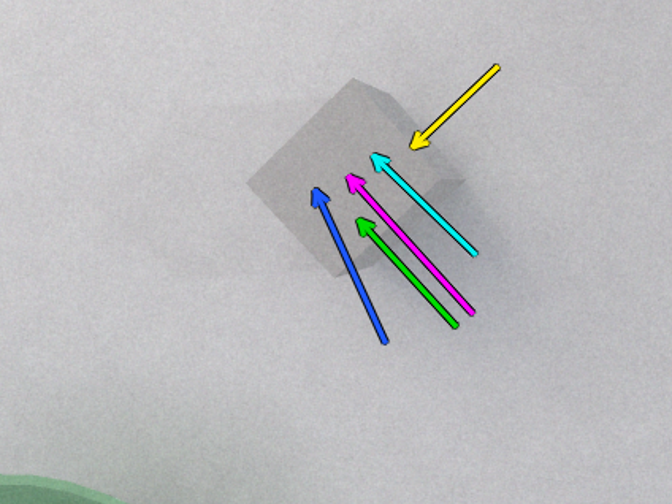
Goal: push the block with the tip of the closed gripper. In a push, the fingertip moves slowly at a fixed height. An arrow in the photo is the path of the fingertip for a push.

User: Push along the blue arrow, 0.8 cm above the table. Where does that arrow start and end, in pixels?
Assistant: From (385, 341) to (315, 191)

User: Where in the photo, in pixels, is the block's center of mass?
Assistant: (364, 181)

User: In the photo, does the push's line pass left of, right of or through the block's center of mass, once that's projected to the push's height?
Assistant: Left of it

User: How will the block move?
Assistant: It slides, and turns clockwise by about 45° (seen from above).
